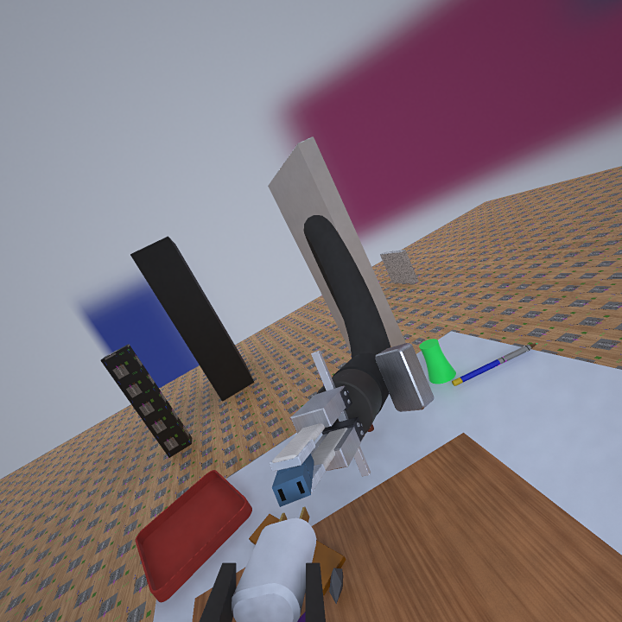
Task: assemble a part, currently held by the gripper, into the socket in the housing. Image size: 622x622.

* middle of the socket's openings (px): (291, 491)
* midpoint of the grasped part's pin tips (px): (295, 514)
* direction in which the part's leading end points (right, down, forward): [0.19, -0.11, 0.98]
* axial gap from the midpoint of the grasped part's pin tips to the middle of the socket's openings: 23.8 mm
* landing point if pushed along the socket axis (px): (299, 492)
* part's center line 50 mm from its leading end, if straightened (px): (284, 585)
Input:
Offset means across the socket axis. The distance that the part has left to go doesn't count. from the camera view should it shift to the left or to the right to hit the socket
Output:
to the left
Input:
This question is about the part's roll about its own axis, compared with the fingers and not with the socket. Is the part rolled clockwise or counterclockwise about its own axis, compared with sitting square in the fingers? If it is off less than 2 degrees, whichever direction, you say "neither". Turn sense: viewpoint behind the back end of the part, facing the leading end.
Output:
counterclockwise
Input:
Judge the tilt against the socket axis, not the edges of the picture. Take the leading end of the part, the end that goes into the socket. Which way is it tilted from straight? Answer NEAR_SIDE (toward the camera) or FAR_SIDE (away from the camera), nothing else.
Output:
NEAR_SIDE
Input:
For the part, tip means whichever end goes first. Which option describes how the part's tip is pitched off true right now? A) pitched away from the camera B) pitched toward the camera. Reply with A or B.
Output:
B
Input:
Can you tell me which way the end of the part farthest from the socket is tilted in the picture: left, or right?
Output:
Left
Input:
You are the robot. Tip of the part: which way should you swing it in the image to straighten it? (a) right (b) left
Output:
b
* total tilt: 10 degrees
